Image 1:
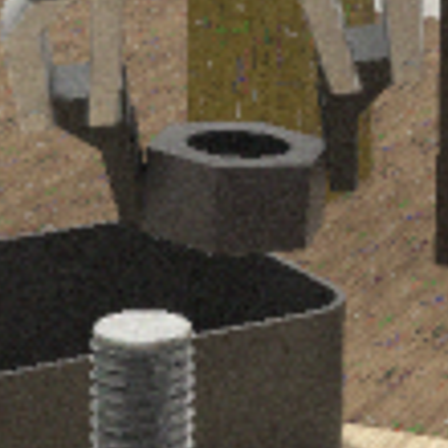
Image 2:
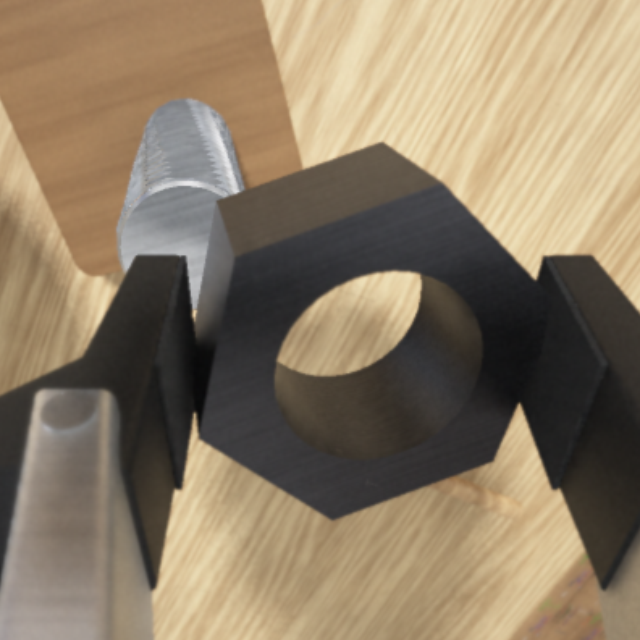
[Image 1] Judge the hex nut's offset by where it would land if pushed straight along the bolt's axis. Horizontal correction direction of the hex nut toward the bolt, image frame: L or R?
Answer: L
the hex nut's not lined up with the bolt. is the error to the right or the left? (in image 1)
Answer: to the right
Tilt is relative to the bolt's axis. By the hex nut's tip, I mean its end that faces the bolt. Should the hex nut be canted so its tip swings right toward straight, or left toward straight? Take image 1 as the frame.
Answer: Right
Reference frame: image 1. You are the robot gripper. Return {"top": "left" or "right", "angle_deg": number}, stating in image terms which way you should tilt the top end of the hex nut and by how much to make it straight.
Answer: {"top": "left", "angle_deg": 3}
